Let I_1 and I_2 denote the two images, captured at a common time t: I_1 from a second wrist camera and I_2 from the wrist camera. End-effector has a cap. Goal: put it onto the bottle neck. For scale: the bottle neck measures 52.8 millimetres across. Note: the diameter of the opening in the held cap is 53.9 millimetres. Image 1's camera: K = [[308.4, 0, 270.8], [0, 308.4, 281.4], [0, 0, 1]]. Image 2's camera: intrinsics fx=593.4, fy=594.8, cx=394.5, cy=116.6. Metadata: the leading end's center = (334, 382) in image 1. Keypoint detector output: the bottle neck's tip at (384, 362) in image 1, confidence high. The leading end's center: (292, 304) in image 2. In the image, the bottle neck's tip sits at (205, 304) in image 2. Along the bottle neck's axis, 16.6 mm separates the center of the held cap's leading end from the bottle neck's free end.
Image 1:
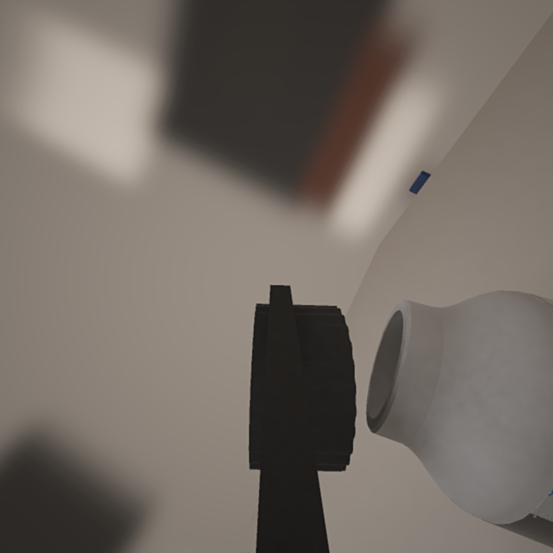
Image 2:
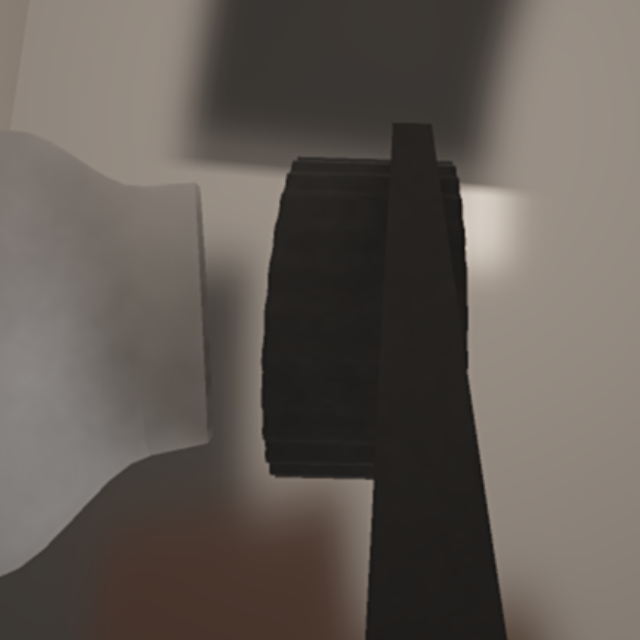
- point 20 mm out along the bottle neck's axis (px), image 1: (334, 346)
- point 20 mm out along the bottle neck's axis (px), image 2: (298, 291)
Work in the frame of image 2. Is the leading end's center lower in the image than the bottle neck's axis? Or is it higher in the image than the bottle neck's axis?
lower
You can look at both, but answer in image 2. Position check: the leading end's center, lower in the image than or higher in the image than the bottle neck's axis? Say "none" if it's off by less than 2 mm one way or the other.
lower
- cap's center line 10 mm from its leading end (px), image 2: (342, 306)
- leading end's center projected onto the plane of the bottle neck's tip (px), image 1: (377, 396)
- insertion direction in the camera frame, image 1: [0.94, 0.27, -0.21]
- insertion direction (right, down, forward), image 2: [-0.94, 0.05, -0.33]
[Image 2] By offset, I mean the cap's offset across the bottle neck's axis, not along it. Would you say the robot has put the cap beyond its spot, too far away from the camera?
No
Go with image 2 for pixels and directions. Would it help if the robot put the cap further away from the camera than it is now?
Yes
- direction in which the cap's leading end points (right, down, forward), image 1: [1.00, 0.03, 0.01]
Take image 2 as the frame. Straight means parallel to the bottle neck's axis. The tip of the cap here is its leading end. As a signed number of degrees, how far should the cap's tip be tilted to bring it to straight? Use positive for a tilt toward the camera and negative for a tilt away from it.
+17°
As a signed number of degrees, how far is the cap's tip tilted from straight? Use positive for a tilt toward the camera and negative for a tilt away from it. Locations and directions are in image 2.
-17°
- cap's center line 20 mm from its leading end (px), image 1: (283, 380)
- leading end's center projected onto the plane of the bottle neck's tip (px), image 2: (207, 317)
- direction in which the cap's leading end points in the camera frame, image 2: [-1.00, -0.03, -0.01]
